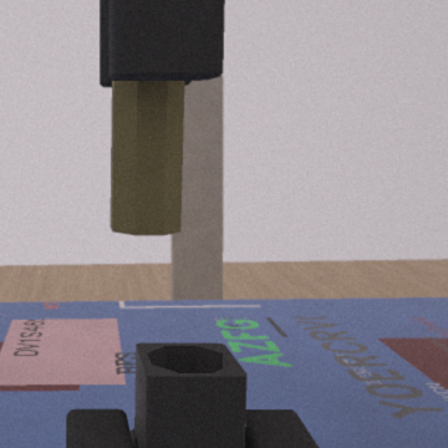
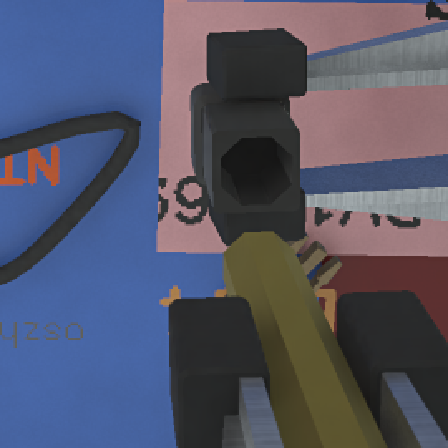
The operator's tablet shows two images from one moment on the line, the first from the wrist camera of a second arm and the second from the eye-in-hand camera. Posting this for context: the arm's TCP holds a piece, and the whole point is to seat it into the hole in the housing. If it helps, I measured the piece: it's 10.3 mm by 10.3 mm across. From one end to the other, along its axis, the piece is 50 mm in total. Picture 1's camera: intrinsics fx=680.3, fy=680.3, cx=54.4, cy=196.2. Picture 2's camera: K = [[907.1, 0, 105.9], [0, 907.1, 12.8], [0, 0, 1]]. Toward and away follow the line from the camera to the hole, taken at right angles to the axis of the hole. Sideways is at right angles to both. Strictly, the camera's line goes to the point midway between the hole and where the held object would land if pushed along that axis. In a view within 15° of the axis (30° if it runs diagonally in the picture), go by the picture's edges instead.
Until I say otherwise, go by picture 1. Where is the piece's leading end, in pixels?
[144, 229]

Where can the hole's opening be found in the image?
[188, 358]

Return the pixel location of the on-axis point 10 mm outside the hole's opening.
[189, 294]

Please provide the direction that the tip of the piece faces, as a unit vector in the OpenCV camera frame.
[0.00, 0.99, 0.13]

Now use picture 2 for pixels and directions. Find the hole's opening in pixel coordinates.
[256, 171]

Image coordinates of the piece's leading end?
[258, 264]

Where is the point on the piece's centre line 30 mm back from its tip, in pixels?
[306, 391]

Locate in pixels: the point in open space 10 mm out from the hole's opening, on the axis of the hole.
[267, 195]

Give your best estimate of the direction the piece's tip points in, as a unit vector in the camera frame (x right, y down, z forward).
[-0.01, -0.20, 0.98]

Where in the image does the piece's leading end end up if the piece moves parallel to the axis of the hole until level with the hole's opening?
[239, 209]

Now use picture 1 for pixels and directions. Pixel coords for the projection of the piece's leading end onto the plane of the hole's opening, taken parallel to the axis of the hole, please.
[142, 352]

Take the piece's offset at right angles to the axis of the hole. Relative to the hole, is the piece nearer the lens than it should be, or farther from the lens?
Farther

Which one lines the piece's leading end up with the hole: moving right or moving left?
Right

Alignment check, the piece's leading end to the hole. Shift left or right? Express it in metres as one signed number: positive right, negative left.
0.0069
